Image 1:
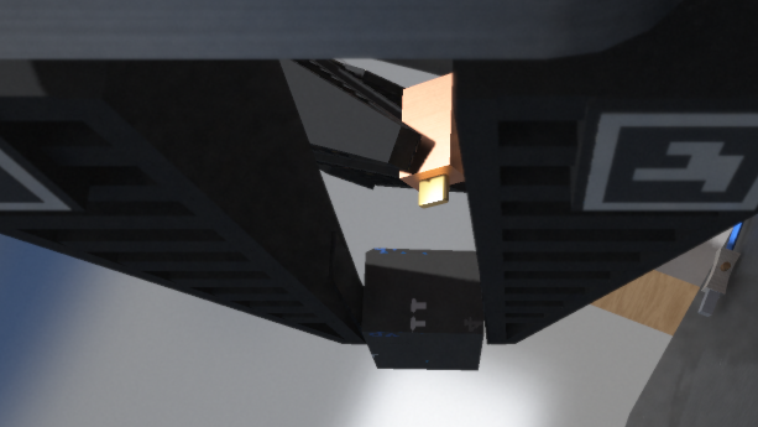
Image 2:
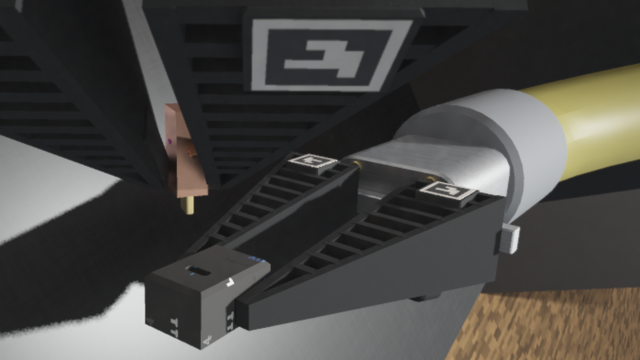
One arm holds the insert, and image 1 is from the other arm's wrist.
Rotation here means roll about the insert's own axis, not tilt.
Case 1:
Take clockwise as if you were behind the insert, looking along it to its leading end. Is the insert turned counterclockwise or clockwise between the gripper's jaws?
counterclockwise

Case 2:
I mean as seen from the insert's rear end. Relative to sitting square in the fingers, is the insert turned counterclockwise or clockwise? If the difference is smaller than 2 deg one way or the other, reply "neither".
counterclockwise

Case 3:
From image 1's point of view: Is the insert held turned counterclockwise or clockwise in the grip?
clockwise
